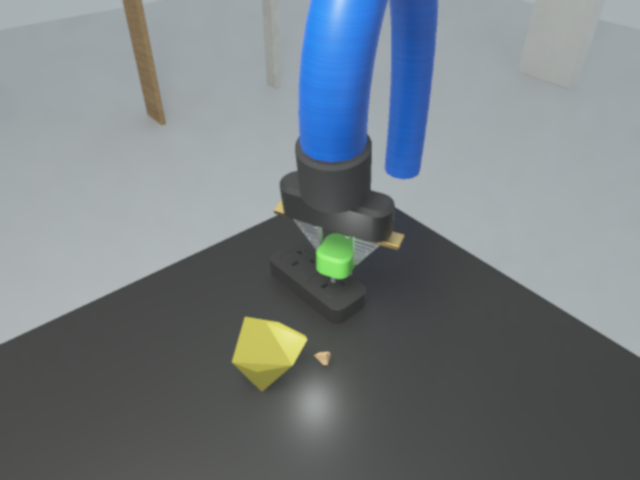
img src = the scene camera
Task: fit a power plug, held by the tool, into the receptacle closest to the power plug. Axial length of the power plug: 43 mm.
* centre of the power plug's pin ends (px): (336, 276)
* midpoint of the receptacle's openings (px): (329, 282)
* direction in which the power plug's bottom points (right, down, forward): [-0.01, 0.78, 0.63]
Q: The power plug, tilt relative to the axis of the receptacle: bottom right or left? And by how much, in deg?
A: 0.0 degrees
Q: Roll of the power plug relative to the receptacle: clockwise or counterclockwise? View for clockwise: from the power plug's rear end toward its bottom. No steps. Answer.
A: counterclockwise
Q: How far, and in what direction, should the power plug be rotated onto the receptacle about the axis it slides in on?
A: 22.6 degrees clockwise
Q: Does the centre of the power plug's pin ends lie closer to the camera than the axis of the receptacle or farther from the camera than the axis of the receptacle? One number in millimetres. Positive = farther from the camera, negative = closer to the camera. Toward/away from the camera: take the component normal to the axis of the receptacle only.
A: -1.6
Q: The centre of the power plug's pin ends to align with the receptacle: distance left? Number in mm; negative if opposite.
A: 7.4
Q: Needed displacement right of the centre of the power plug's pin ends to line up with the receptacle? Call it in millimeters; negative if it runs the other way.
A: -7.4
